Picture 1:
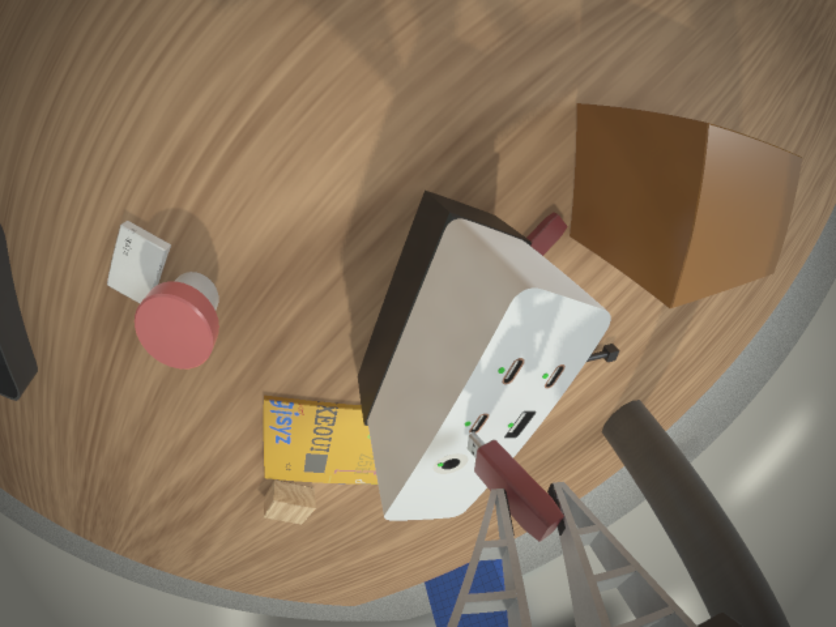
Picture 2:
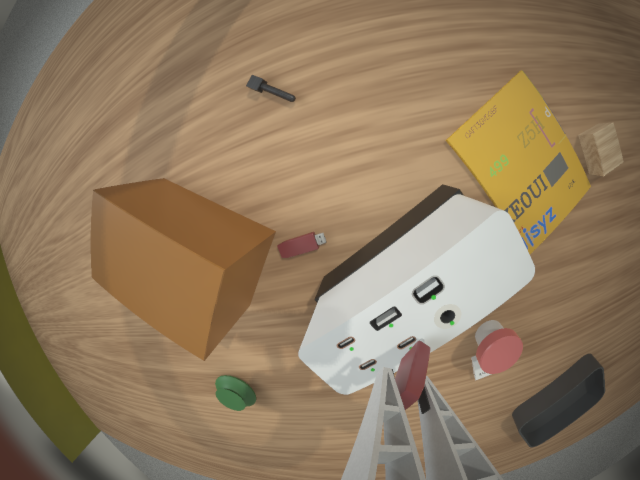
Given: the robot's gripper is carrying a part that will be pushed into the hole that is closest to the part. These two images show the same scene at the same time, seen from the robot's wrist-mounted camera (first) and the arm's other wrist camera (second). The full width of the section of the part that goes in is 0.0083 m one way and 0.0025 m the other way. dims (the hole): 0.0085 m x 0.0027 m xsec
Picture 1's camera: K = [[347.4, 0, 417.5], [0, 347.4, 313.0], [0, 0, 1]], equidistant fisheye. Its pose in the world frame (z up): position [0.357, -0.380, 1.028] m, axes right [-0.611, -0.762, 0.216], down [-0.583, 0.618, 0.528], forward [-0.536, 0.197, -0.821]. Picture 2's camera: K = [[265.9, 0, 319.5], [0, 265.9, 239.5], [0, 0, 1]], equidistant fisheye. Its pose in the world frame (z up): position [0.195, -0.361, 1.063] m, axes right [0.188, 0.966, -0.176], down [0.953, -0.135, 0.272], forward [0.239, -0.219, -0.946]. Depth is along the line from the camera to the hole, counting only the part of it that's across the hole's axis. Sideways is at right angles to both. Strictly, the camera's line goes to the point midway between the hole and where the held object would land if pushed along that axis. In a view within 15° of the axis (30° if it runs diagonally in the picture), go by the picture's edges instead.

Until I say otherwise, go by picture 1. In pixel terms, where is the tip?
(470, 440)
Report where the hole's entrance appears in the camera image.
(479, 423)
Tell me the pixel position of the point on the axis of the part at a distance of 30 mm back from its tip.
(534, 511)
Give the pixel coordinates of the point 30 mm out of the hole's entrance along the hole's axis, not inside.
(516, 507)
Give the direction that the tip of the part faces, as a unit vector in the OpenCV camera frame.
[-0.48, -0.44, 0.76]
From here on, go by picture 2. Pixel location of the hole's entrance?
(406, 342)
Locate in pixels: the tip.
(417, 345)
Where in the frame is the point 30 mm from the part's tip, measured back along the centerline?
(406, 389)
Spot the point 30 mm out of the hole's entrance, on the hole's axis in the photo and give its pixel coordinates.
(413, 392)
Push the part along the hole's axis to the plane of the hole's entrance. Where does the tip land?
(416, 340)
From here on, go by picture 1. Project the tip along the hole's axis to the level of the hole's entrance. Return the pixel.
(467, 432)
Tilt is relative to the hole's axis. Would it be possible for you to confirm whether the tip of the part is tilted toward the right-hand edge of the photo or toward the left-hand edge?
It is tilted toward the left-hand edge.
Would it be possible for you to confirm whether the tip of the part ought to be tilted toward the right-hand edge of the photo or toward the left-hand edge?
It ought to be tilted toward the right-hand edge.
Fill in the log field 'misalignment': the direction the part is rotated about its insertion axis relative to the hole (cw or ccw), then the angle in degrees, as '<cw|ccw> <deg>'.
ccw 21.9
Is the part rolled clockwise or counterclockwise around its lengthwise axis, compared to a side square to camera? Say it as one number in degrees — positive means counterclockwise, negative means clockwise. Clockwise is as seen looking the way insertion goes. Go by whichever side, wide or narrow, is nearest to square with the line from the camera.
-27.0
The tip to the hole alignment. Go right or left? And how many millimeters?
right, 4 mm
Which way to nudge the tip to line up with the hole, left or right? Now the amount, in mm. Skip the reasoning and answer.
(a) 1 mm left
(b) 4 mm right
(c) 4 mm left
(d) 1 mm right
b
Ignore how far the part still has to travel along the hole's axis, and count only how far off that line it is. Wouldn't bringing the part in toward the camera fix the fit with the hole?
Yes
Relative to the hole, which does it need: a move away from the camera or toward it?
toward
